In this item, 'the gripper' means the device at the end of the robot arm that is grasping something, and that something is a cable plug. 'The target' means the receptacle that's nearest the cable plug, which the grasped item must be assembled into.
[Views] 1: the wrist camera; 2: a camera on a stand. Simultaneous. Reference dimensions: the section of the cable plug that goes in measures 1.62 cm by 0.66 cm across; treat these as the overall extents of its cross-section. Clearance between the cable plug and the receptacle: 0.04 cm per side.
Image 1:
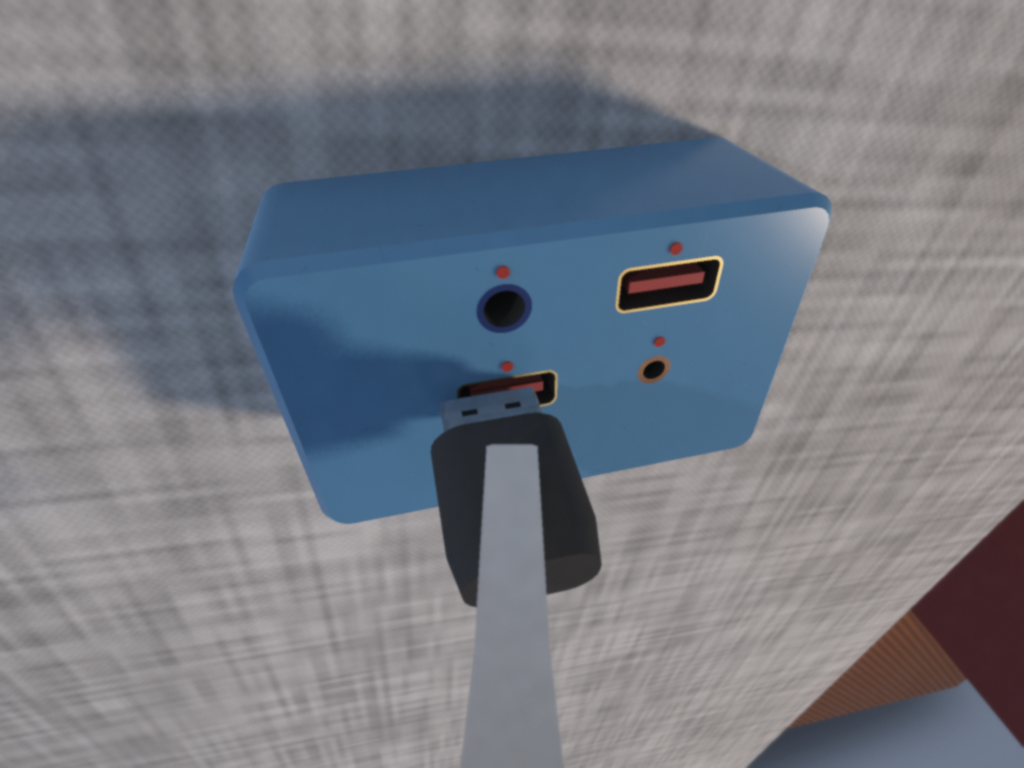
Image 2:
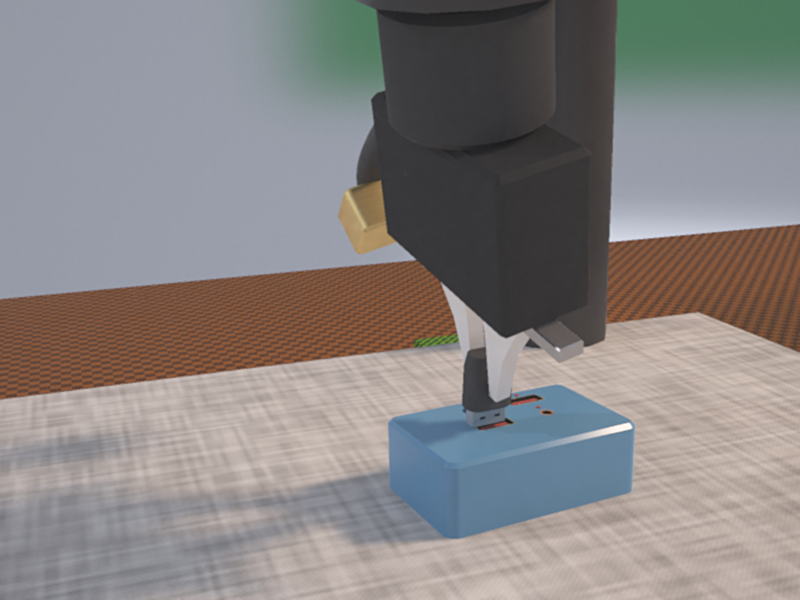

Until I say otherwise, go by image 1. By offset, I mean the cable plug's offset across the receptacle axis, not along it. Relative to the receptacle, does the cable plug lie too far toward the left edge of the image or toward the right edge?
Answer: It lies too far toward the left edge.
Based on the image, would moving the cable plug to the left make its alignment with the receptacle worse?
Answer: Yes
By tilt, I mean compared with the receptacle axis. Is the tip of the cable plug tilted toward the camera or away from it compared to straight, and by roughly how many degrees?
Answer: Toward the camera, 6°
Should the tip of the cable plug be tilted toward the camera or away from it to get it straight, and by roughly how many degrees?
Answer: Away from the camera, 6°
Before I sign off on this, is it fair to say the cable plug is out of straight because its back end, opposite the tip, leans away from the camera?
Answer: Yes
